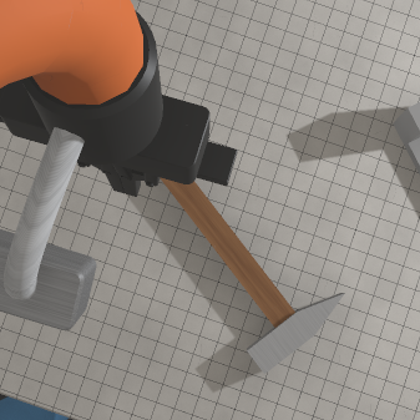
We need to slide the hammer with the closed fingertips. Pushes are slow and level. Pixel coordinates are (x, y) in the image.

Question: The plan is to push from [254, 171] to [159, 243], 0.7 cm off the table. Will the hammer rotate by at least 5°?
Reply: Yes.

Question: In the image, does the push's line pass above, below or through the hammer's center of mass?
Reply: Above it

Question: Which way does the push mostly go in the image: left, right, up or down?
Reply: left
